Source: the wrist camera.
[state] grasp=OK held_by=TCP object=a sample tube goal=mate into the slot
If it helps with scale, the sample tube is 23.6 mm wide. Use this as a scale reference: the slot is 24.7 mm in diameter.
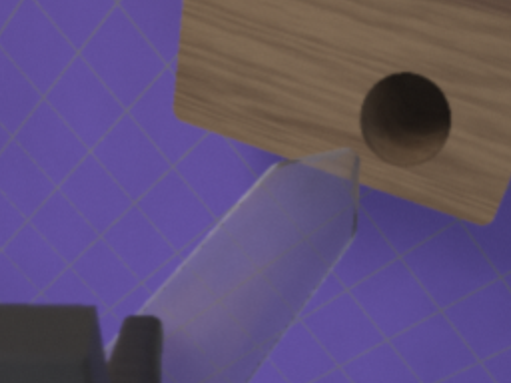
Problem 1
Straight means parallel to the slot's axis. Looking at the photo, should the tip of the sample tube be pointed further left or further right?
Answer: It should be pointed further left.

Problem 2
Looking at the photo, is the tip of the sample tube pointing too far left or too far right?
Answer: It's pointing too far right.

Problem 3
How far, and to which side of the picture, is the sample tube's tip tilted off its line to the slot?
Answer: 6.7° to the right

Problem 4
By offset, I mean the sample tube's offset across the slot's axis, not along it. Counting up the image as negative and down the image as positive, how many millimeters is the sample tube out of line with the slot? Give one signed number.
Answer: -4 mm

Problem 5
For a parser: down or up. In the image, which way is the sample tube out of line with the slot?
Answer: up

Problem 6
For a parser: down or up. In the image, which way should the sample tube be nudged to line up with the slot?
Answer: down

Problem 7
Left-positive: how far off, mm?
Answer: 3 mm

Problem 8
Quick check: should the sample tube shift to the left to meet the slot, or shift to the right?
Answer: It should shift to the right.

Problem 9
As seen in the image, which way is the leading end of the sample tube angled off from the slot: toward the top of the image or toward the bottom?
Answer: top

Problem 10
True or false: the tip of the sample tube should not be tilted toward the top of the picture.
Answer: True
